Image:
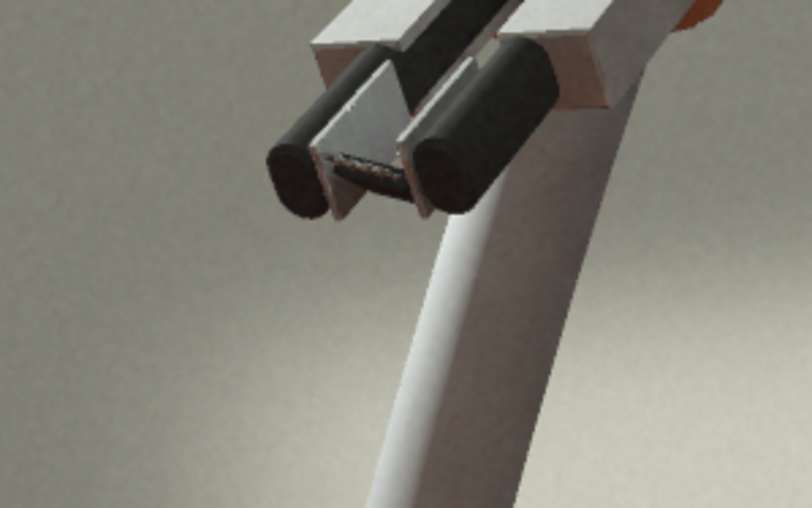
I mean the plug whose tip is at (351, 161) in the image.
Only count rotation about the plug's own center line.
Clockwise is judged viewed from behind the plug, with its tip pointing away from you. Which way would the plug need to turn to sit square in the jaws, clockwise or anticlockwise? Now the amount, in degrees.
14 deg clockwise
